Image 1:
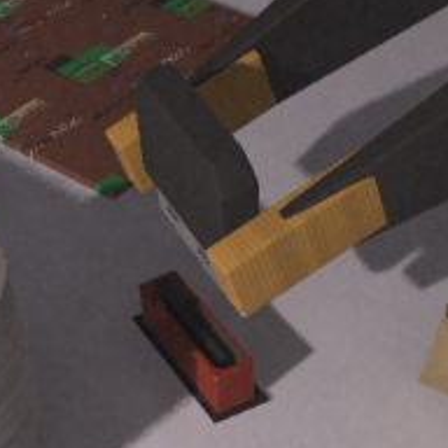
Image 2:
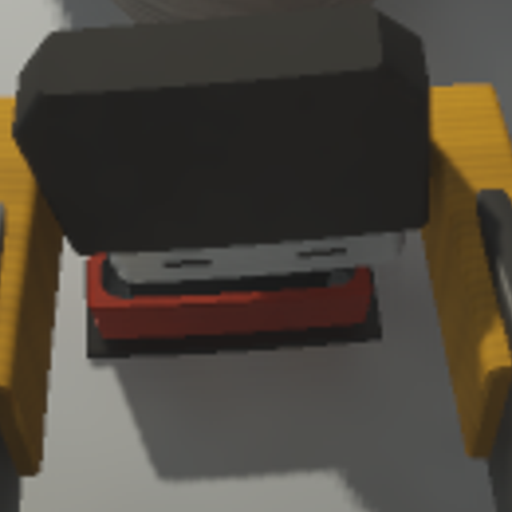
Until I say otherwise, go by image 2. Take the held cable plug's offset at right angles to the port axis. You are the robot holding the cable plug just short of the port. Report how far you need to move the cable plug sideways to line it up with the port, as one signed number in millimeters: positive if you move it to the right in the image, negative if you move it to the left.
-4 mm
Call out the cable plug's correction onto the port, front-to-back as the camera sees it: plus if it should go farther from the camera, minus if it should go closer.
+6 mm
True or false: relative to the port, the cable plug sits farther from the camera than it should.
False
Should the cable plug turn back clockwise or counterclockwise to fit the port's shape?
counterclockwise
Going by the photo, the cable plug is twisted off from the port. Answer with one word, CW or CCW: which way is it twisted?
CW
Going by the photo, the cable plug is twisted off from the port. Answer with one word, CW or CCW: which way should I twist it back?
CCW
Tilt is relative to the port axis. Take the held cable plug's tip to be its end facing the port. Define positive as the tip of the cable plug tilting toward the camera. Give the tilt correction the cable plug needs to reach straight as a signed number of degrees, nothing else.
-4
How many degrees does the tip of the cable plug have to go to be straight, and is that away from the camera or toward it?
4°, away from the camera
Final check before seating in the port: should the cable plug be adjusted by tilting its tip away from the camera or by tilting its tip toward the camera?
It should be adjusted by tilting its tip 4° away from the camera.
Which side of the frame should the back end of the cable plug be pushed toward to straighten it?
Right
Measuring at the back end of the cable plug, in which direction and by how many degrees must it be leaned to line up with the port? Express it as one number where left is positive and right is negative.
-6°
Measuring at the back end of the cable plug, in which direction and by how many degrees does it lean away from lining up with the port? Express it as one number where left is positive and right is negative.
+6°
